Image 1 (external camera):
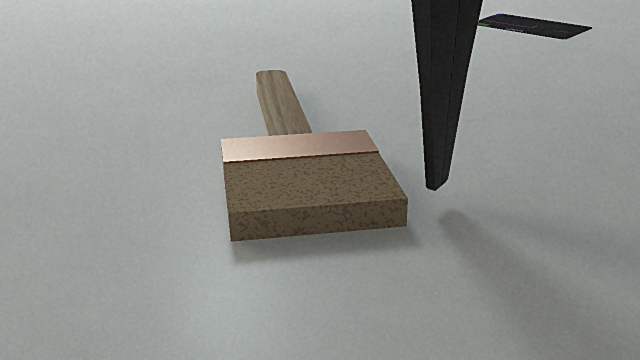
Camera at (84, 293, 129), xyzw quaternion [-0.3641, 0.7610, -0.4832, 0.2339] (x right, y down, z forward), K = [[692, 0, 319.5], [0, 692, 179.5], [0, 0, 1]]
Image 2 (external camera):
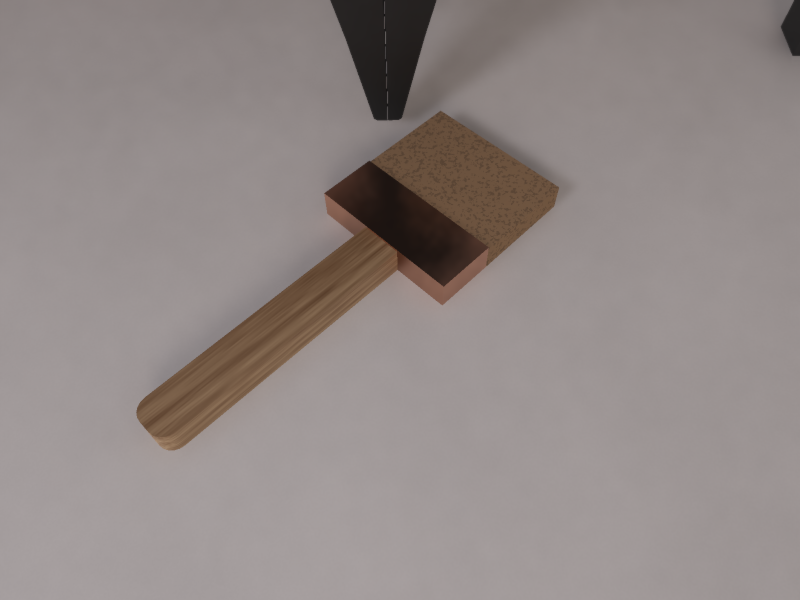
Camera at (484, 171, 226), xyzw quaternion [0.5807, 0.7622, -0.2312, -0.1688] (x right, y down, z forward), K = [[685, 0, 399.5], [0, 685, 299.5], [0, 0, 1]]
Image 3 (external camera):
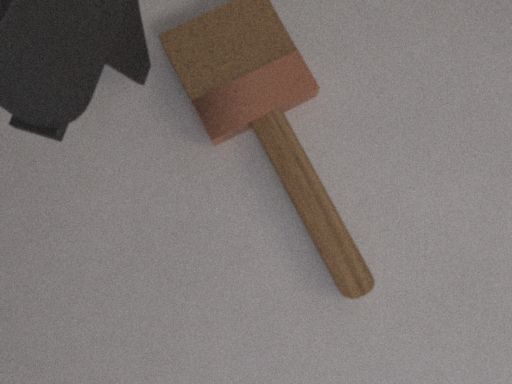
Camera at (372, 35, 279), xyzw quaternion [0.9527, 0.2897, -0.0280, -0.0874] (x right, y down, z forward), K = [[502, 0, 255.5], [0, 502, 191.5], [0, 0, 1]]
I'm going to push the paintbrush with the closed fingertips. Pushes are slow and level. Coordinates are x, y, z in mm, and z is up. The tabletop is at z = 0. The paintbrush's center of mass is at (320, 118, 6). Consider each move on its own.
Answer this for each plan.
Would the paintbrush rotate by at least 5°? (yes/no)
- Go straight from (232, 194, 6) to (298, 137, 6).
no
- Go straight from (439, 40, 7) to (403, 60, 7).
no
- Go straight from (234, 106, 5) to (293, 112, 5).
yes
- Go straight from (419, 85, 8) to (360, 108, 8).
no
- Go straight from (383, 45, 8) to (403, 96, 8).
yes
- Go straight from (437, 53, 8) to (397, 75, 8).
no
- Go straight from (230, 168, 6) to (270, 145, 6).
no
